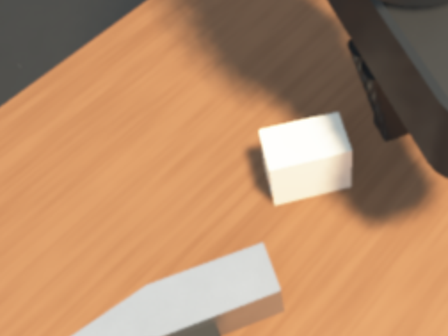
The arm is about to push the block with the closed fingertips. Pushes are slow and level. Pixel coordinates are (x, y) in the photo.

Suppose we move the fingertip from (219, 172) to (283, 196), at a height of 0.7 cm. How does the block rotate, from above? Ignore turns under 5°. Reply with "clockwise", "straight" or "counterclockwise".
counterclockwise
